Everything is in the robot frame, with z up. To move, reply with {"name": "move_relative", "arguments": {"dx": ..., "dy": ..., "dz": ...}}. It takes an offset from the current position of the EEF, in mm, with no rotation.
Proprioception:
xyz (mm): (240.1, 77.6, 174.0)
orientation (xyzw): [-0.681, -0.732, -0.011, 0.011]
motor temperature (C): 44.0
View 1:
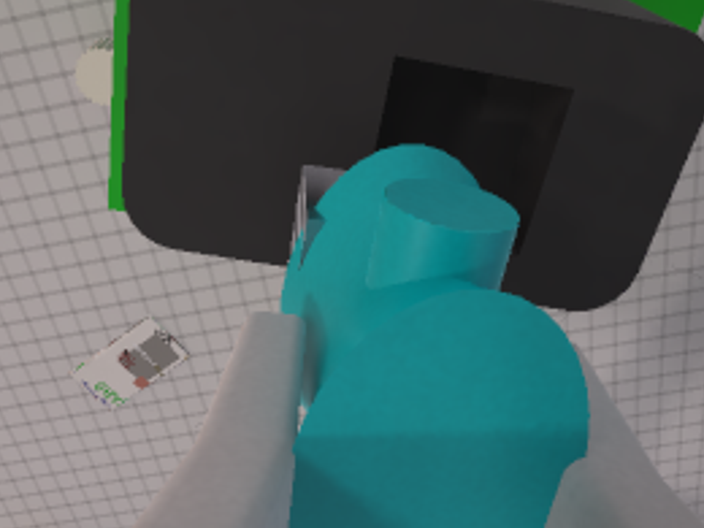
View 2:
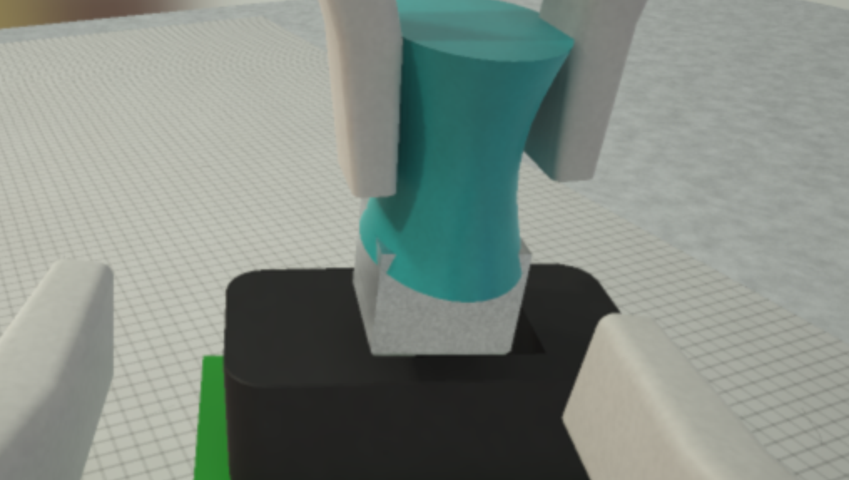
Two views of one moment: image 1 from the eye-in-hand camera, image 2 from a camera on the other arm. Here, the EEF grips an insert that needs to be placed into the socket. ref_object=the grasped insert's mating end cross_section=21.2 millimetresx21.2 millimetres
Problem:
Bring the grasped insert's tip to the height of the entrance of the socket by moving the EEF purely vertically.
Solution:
{"name": "move_relative", "arguments": {"dx": 0.0, "dy": 0.0, "dz": -7.3}}

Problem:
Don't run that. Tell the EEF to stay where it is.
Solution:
{"name": "move_relative", "arguments": {"dx": 0.0, "dy": 0.0, "dz": 0.0}}
